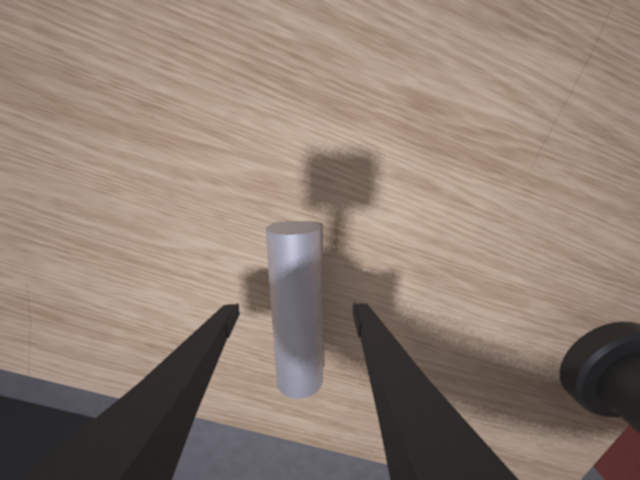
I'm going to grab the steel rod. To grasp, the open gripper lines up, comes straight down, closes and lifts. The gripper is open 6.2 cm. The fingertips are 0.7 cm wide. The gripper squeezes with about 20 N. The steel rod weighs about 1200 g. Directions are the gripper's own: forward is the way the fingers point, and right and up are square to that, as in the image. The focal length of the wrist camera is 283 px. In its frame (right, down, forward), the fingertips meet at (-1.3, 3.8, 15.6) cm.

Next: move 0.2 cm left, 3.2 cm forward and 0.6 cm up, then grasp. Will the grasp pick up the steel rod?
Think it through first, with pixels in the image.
Open fingertips: (248, 274) and (344, 274)
Their height above the table: 4.2 cm
Way in: clear.
Between the pads: nothing. They close 0.3 cm short of it.
Answer: No
